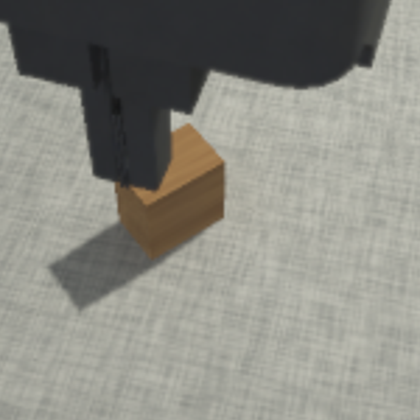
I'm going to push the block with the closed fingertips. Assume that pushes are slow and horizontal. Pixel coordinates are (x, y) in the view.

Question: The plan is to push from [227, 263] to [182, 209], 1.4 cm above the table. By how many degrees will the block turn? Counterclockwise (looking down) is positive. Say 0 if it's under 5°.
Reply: 0
